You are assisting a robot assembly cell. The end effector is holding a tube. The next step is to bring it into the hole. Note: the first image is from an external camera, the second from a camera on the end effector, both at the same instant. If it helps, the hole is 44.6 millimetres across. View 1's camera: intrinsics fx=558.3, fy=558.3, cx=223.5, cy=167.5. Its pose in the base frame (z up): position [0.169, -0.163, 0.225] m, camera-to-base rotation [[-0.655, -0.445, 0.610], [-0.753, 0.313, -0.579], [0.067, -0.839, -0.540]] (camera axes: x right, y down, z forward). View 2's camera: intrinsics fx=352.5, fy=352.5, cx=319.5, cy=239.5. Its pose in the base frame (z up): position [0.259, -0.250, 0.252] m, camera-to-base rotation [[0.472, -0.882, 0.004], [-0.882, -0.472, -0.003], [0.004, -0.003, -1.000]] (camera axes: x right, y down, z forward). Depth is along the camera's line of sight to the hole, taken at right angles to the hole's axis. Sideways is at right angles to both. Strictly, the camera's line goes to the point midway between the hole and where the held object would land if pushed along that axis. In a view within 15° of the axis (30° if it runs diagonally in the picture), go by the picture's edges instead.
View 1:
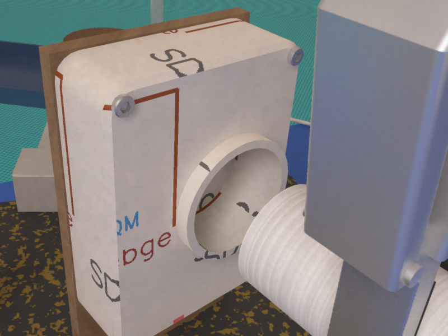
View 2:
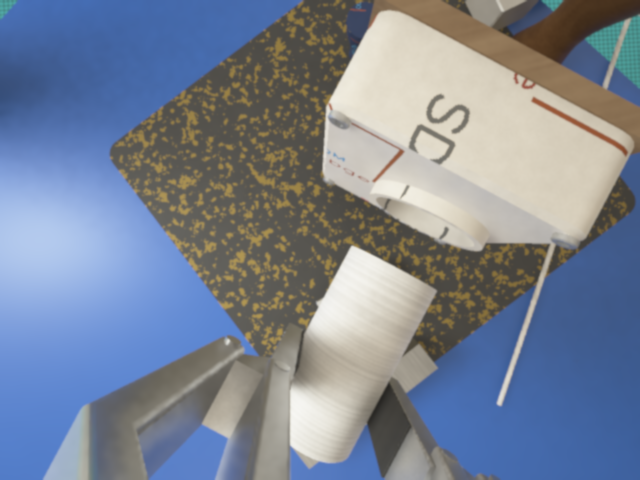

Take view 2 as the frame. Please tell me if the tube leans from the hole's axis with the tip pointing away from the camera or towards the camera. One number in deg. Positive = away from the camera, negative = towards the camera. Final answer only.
0
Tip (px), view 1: [280, 234]
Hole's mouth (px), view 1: [240, 201]
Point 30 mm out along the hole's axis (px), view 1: [299, 243]
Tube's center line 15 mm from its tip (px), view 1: [312, 257]
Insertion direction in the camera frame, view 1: [-0.66, -0.45, 0.61]
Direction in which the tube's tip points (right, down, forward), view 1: [-0.65, -0.45, 0.61]
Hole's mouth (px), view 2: [422, 222]
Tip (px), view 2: [392, 267]
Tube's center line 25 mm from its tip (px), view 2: [365, 319]
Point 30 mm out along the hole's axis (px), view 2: [389, 284]
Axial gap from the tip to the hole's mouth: 0.0230 m
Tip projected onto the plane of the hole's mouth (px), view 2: [418, 220]
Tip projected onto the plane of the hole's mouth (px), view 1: [236, 202]
